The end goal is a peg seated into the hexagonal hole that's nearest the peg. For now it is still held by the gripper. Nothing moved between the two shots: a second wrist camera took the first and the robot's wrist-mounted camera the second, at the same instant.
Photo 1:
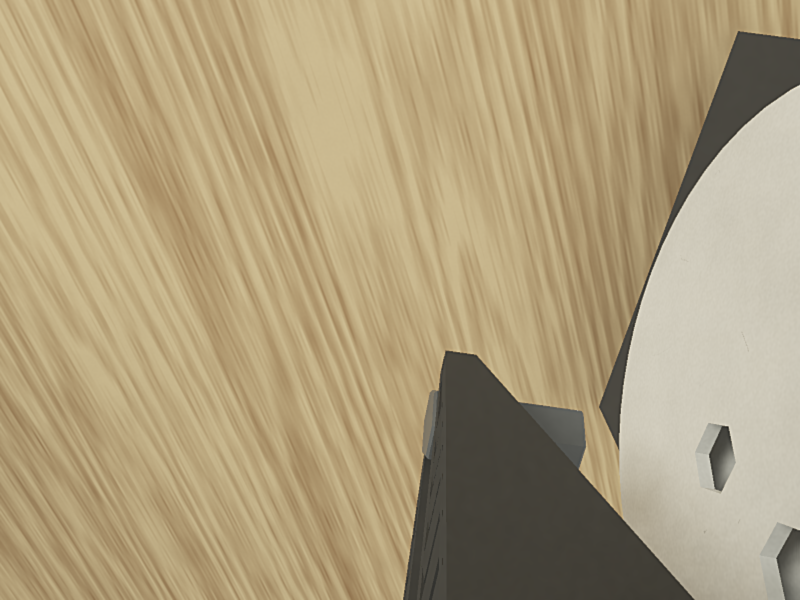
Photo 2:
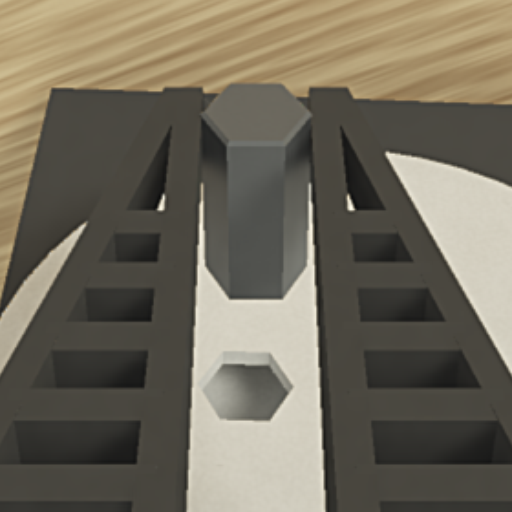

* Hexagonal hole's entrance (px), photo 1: (714, 457)
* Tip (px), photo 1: (574, 443)
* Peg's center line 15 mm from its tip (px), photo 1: (492, 431)
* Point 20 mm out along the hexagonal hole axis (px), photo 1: (612, 440)
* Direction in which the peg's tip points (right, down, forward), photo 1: [0.99, 0.15, 0.06]
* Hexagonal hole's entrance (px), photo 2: (245, 385)
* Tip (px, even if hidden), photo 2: (256, 268)
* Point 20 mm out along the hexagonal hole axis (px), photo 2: (250, 290)
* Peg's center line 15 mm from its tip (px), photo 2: (256, 184)
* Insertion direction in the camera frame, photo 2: [-0.04, 0.84, 0.54]
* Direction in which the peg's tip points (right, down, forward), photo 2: [0.00, 0.84, 0.54]
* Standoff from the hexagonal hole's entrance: 28 mm
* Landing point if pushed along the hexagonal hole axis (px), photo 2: (248, 407)
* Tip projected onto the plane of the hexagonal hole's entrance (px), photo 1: (724, 468)

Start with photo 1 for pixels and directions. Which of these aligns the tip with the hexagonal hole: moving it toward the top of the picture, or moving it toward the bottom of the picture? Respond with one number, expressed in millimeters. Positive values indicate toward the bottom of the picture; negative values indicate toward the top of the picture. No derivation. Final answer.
-2

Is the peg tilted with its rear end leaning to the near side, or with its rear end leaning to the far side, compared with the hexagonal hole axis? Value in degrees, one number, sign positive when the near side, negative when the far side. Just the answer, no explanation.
-1

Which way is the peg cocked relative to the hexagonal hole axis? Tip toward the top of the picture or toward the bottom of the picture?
Up

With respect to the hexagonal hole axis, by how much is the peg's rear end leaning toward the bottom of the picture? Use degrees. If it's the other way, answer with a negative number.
2

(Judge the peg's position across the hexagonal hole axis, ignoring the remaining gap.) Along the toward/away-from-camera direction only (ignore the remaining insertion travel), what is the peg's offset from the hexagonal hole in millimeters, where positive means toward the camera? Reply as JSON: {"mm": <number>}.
{"mm": 4}

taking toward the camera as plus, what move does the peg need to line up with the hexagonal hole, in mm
-4 mm

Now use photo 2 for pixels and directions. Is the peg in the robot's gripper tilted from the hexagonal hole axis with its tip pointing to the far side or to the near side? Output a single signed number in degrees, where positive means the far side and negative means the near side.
0
